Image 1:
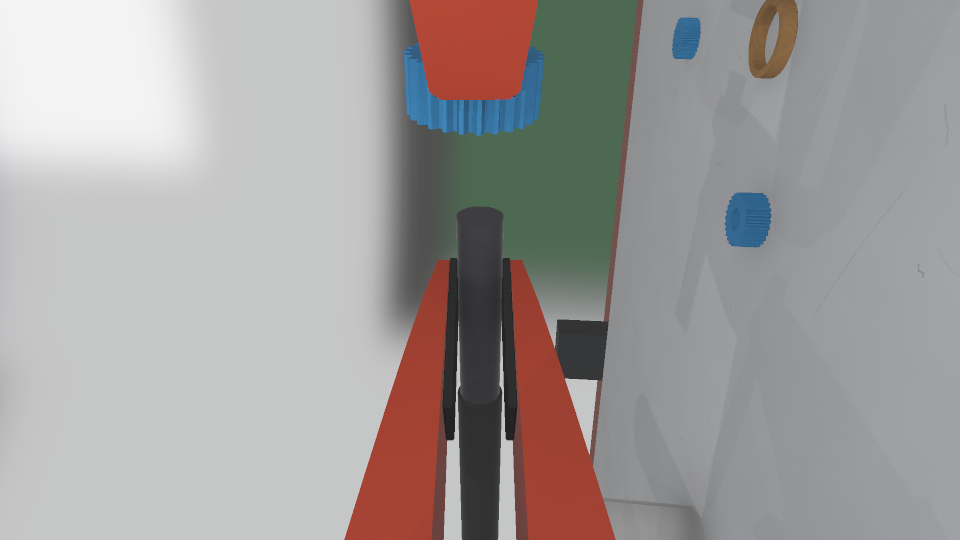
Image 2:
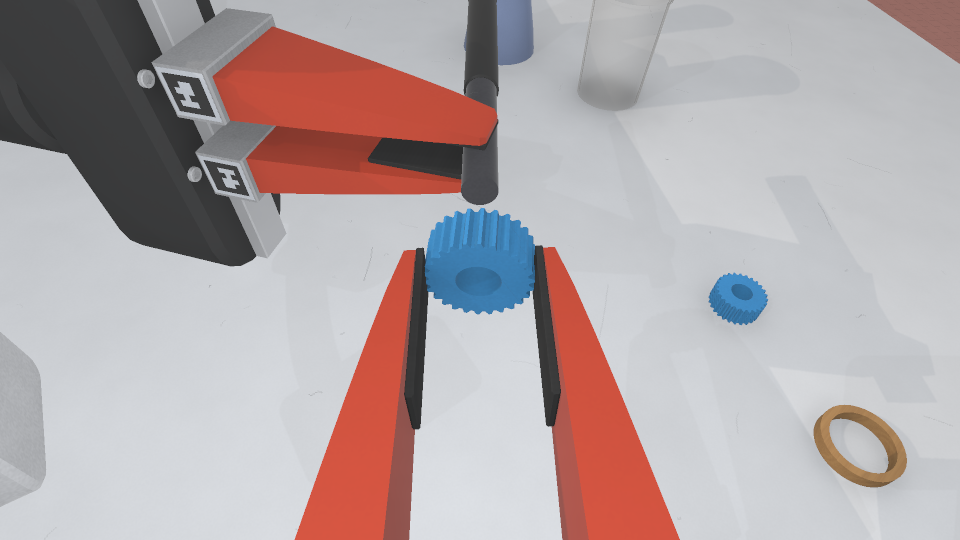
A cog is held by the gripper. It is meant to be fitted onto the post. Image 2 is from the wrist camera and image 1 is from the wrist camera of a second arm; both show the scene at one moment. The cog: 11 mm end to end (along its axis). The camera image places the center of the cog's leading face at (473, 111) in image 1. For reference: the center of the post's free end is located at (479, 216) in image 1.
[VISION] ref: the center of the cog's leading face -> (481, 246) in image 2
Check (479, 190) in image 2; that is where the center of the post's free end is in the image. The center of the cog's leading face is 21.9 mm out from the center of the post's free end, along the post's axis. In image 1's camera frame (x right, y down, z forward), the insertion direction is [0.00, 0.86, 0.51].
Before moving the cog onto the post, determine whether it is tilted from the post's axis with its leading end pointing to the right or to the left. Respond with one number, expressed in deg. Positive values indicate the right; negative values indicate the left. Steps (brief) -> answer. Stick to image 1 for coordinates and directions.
Leading end at (473, 111)
10 mm back along its center line: (474, 57)
If it were straight, that would be at (472, 56)
The difference has a component of 1.4 px to the right
At about 5.47 px/mm, that's 1.4 / 5.47 = 0.3 mm
Its rear end leans asin(0.3 / 10) = 2° that way, so its leading end points to the left
Final answer: -2
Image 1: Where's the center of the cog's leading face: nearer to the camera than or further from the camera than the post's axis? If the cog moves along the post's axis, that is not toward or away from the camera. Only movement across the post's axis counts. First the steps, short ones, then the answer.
Image 1: leading end at (473, 111), post at (479, 216)
Image 2: leading end at (481, 246), post at (479, 190)
Let g be the gap along the axis, d the offset away from image 1's camera, and s the offset to the right in image 1
s ≈ -1.3 mm
In image 1 it looks 20.1 mm out along the axis: 0.9 g + 0.43 d = 20.1
In image 2 it looks 0.7 mm across the axis (right is positive): 1.0 d + 0.03 s = 0.7
Solving: g = 22.0 mm, d = 0.7 mm
Final answer: Further
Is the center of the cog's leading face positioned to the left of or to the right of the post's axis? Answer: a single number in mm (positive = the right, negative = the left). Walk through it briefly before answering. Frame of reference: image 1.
Leading end at (473, 111), post at (479, 216)
Gap along the axis ≈ 21.9 mm
Pushed straight on, it lands at (473, 214)
Its miss has a component of 6.2 px to the left
Scale that way ≈ 4.71 px/mm
Offset = 6.2 / 4.71 = 1.3 mm
Final answer: -1.3
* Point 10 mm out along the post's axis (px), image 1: (479, 171)
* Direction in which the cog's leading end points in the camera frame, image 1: [-0.03, 0.83, 0.56]
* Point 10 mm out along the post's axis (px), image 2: (479, 216)
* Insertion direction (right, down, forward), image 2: [0.01, -0.75, 0.66]
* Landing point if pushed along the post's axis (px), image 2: (482, 187)
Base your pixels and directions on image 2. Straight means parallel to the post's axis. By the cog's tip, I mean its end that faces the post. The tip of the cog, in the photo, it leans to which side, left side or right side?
right
